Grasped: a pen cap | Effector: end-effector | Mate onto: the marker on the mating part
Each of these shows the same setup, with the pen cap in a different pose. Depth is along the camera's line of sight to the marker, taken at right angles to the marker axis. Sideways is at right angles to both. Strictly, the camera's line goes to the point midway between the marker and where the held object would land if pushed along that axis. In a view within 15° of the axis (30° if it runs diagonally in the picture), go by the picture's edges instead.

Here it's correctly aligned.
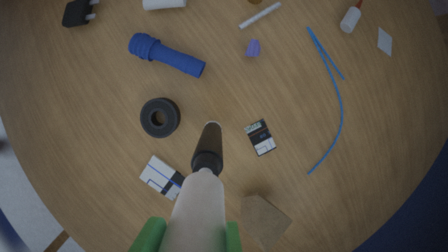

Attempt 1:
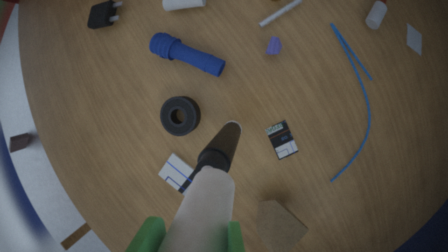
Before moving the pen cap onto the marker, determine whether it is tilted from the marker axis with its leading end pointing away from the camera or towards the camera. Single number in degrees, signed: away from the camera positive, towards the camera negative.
-3.5
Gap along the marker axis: 4.2 mm

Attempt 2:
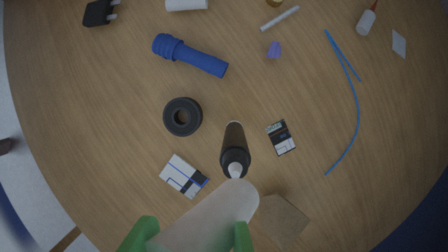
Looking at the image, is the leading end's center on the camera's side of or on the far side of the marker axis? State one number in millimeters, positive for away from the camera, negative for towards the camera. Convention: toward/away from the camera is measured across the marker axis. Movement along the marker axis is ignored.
4.2
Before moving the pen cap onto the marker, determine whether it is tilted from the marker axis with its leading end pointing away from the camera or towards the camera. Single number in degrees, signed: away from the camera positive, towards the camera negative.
4.9
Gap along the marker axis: 14.7 mm

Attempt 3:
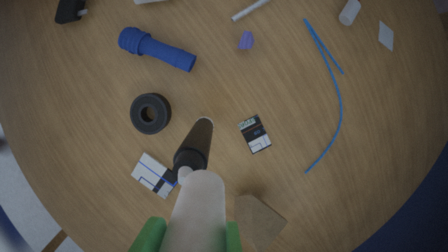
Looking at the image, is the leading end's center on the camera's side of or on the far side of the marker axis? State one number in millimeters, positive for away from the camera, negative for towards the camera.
0.2
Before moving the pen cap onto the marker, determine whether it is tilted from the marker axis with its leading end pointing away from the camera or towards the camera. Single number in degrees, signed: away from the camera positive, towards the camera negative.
-1.0
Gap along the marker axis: 0.3 mm

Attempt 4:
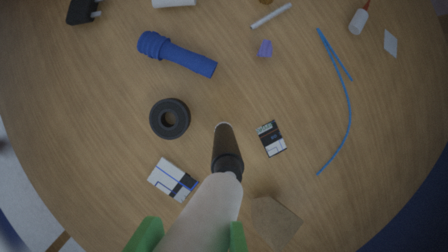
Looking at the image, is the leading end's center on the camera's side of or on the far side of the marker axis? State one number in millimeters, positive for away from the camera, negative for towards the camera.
-0.7
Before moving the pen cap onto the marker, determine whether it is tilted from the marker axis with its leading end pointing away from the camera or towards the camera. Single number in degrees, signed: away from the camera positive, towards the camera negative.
1.1
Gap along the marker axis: 5.2 mm

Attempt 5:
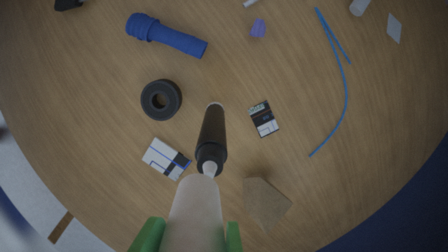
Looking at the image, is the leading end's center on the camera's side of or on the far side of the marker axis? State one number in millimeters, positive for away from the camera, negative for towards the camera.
2.8
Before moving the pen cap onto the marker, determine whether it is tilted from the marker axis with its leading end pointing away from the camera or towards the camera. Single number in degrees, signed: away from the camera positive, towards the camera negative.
11.7
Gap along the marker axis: 9.7 mm

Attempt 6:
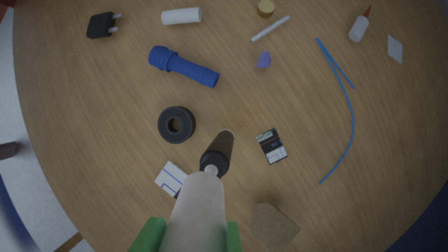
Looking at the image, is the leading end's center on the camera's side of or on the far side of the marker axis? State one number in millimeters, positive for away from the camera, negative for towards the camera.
0.0
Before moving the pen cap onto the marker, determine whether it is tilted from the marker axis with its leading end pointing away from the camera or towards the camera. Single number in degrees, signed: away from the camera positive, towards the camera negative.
-2.0
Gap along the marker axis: 16.5 mm

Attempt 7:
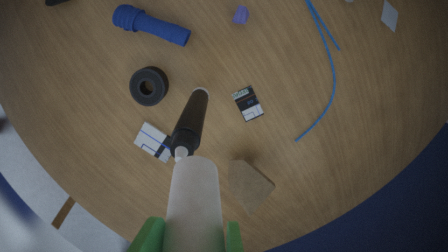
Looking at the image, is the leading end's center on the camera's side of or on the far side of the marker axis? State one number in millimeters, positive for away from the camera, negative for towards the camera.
-12.0
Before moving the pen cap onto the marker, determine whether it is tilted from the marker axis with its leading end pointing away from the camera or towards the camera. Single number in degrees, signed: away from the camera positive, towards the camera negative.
-3.1
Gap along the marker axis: 19.6 mm
